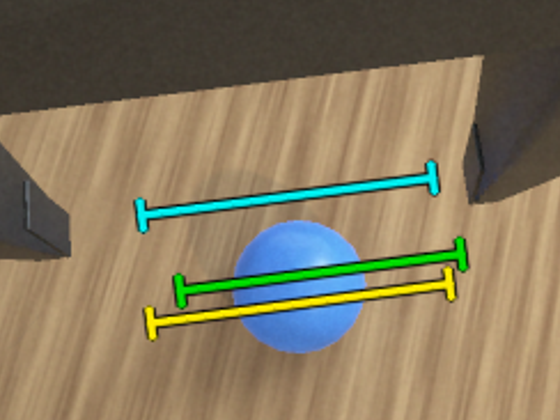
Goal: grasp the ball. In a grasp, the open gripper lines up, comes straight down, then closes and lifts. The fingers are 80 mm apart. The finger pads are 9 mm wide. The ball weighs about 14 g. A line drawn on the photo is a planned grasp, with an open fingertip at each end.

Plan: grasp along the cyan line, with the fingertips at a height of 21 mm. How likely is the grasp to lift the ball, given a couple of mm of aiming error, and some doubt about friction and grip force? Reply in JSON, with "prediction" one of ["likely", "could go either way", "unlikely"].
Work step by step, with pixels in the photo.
Open fingertips: [141, 215] and [432, 177]
Way in: clear.
Between the pads: nothing. They close 3 mm to the side of it.
Answer: {"prediction": "unlikely"}
